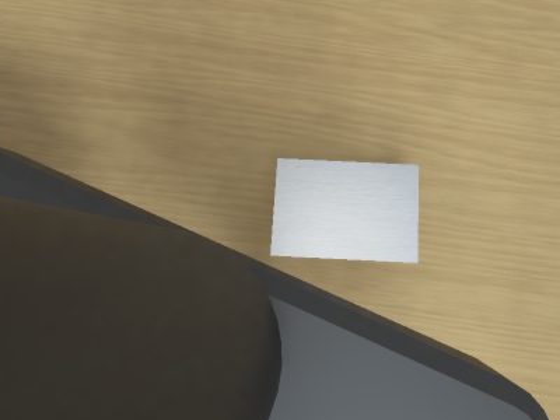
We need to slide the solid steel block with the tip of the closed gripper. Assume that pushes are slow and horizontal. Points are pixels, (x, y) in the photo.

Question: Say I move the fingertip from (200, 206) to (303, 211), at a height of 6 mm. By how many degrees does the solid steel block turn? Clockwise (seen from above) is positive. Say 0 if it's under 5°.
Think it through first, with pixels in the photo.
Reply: In the photo, it goes mostly right.
The center of mass is at (344, 212).
The push's line passes through the center of mass.
Pushing right, through the center of mass, slides it with almost no turn.
Answer: 0
